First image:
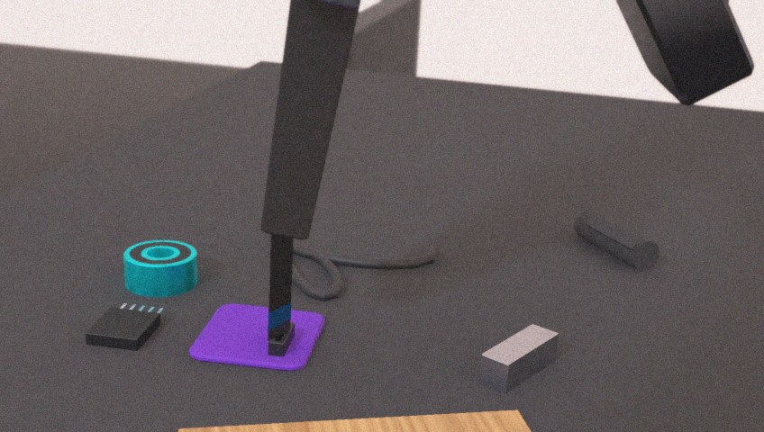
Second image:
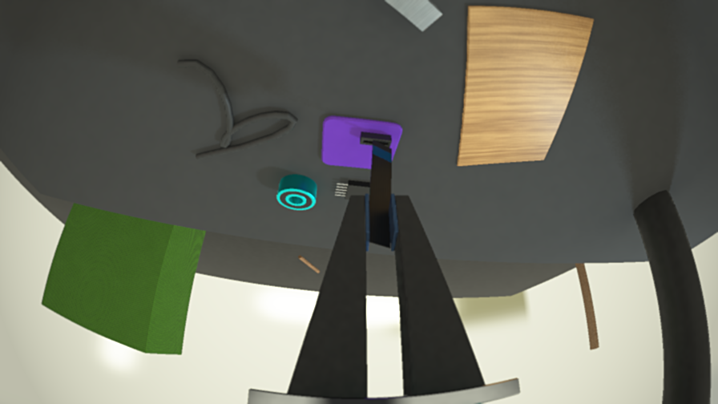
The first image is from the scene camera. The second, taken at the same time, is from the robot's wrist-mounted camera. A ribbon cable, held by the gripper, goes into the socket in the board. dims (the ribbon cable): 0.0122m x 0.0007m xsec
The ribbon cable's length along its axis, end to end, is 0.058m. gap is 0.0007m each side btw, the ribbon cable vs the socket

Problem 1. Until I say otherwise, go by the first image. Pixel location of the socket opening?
(281,331)

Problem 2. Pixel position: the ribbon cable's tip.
(279,335)

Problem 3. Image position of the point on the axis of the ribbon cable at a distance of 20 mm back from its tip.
(280,279)

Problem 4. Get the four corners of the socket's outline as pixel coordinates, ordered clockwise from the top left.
(283,323), (289,323), (280,340), (274,340)

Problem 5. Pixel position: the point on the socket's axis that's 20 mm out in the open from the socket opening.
(283,277)

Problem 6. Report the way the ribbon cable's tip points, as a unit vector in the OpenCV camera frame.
[-0.06, 0.96, 0.28]

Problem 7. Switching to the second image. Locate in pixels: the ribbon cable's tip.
(382,144)

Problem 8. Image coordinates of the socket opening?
(375,143)

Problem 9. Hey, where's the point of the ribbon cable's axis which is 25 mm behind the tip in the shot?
(381,181)

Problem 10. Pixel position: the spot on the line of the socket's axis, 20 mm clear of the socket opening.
(376,172)

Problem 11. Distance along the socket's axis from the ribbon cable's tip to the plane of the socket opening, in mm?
0.5 mm

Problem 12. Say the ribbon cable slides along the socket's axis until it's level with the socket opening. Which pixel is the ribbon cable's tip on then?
(382,144)

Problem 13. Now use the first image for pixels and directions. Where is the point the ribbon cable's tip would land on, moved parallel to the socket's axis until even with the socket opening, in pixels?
(279,336)

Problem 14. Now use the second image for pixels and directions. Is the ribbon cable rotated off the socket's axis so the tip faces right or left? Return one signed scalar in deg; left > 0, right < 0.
-3

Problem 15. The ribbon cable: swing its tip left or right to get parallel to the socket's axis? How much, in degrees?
left, 3 degrees

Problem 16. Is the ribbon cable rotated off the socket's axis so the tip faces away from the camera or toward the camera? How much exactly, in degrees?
away, 1 degree

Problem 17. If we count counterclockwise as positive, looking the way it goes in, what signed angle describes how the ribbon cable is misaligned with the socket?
-23°

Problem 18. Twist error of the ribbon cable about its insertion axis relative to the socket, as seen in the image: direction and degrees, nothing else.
clockwise 23°

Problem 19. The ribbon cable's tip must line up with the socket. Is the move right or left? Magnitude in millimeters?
left, 3.6 mm

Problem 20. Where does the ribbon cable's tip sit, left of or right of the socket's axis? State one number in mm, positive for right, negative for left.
3.6

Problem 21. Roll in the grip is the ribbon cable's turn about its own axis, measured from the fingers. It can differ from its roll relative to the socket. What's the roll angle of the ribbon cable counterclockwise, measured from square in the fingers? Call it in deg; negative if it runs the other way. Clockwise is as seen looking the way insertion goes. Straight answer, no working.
-30
